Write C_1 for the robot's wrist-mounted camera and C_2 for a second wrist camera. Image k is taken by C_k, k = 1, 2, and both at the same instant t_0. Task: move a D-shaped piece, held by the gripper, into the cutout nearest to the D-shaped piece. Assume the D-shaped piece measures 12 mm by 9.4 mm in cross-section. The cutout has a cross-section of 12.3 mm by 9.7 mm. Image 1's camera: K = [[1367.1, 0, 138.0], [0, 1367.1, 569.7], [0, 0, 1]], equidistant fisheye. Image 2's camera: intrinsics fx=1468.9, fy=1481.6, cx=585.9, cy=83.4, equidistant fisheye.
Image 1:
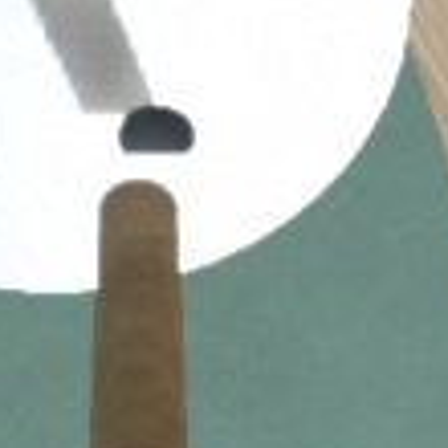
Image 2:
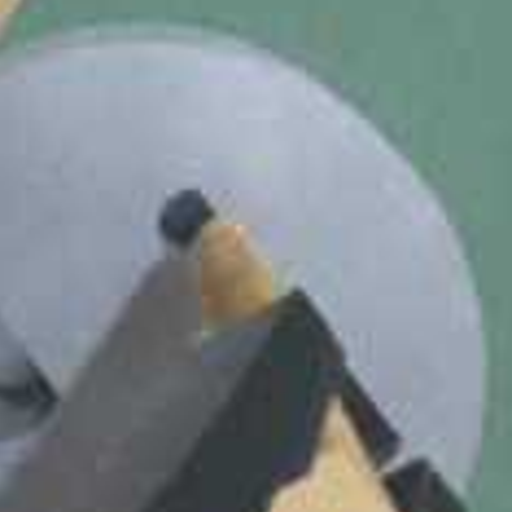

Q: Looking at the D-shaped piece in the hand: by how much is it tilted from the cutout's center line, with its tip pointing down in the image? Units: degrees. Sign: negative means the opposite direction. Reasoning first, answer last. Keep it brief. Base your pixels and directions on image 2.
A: Tip at (232, 257)
50 mm back along its center line: (276, 365)
If it were straight, that would be at (276, 365)
The difference has a component of 0.0 px up in the image
At about 9.04 px/mm, that's 0.0 / 9.04 = 0.0 mm
Its rear end leans asin(0.0 / 50) = 0° that way
So: 0
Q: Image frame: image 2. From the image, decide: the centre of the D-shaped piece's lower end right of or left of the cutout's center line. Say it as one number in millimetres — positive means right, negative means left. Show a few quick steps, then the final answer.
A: Tip at (232, 257), cutout at (197, 229)
Gap along the axis ≈ 15.3 mm
Pushed straight in, it lands at (223, 233)
Its miss has a component of 25.7 px right
Scale that way ≈ 6.67 px/mm
Offset = 25.7 / 6.67 = 3.9 mm
So: +3.9
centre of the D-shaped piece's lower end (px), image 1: (138, 210)
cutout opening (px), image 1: (156, 136)
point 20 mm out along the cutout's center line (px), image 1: (158, 214)
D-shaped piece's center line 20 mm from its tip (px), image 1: (138, 298)
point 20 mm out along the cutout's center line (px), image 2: (207, 260)
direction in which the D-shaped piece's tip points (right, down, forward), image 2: [-0.32, -0.12, 0.94]
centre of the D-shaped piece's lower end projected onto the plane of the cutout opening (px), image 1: (138, 151)
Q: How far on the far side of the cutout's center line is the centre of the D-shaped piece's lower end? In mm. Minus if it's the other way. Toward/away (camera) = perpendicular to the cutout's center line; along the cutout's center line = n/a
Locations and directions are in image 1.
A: +2.7
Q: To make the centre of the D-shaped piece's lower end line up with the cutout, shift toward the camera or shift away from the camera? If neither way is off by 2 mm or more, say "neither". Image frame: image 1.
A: toward
